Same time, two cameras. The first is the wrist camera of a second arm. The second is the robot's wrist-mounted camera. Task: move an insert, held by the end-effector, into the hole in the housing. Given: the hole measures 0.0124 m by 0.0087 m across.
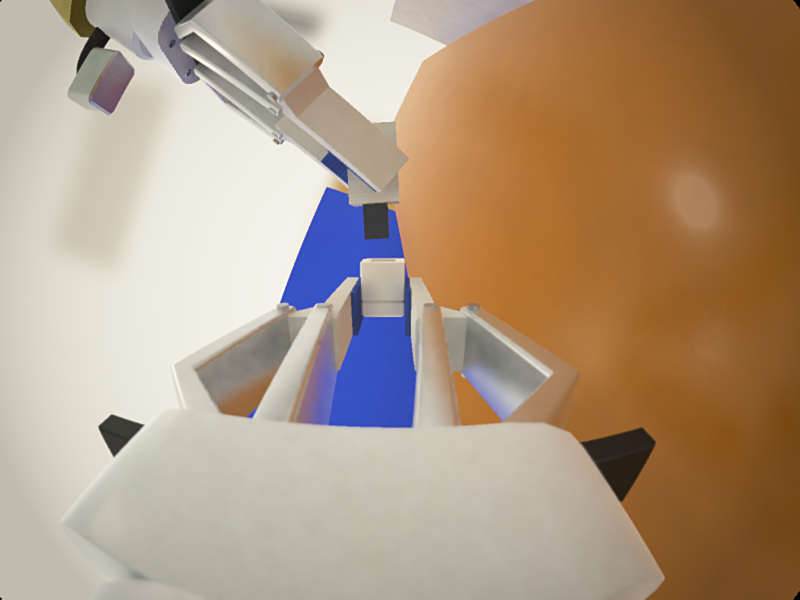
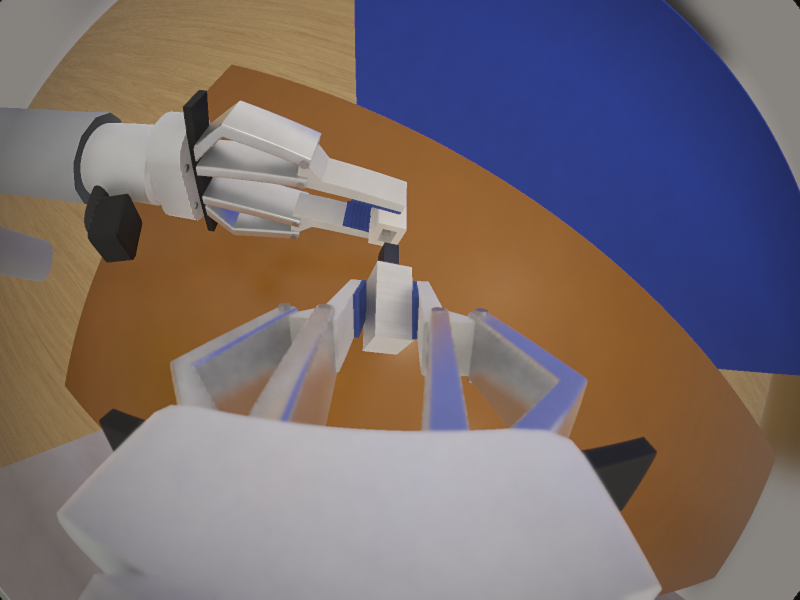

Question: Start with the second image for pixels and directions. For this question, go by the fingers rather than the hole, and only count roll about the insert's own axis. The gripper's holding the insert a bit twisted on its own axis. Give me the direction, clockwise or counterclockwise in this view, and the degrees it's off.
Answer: Clockwise, 19°
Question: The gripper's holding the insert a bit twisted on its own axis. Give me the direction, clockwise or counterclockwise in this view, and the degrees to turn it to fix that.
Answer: Counterclockwise, 19°
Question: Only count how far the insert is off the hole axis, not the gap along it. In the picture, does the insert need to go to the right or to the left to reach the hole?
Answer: It needs to go to the left.
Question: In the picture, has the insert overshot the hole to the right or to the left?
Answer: It has overshot to the right.
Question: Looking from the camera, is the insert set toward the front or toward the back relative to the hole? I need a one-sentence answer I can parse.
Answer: It is set toward the front.
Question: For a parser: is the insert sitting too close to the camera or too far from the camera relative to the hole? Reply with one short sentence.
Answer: It is too close to the camera.
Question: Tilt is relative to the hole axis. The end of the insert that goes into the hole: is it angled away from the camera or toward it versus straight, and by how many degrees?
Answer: Away from the camera, 3°
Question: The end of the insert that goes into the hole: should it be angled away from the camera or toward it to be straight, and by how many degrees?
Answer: Toward the camera, 3°
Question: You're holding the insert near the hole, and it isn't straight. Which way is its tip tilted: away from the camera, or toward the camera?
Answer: away
